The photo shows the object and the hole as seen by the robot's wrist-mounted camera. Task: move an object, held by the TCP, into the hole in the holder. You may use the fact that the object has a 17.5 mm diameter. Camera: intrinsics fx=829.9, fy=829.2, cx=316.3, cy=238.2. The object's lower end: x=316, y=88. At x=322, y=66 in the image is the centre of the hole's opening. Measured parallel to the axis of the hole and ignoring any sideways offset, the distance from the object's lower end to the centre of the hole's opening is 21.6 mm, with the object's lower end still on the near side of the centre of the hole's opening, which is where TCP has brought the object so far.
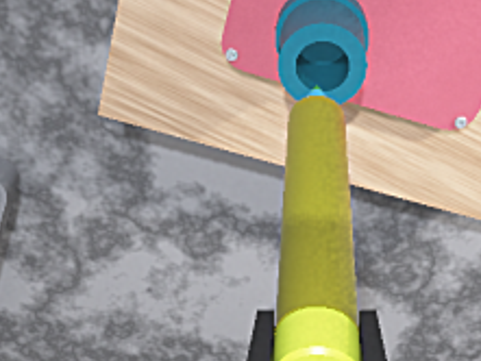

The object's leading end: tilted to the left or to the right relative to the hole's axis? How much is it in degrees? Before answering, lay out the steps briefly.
Leading end at x=316, y=88
50 mm back along its center line: x=316, y=162
If it were straight, that would be at x=316, y=162
The difference has a component of 0.0 px to the left
At about 3.58 px/mm, that's 0.0 / 3.58 = 0.0 mm
Its rear end leans asin(0.0 / 50) = 0° that way
=> 0°
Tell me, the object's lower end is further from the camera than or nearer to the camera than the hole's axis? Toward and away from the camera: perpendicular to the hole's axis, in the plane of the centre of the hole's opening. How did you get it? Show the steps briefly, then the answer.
Leading end at x=316, y=88, hole at x=322, y=66
Gap along the axis ≈ 21.6 mm
Pushed straight in, it lands at x=316, y=63
Its miss has a component of 3.8 px nearer to the camera
Scale that way ≈ 2.69 px/mm
Offset = 3.8 / 2.69 = 1.4 mm
=> Nearer
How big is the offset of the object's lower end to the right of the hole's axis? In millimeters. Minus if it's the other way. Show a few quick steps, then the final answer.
Leading end at x=316, y=88, hole at x=322, y=66
Gap along the axis ≈ 21.6 mm
Pushed straight in, it lands at x=316, y=63
Its miss has a component of 5.9 px to the left
Scale that way ≈ 2.85 px/mm
Offset = 5.9 / 2.85 = 2.1 mm
=> -2.1
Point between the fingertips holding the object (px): x=316, y=332
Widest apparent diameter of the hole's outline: 54 px
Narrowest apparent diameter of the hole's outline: 51 px
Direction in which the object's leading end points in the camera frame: [0.00, -0.56, 0.83]
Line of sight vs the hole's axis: 23°
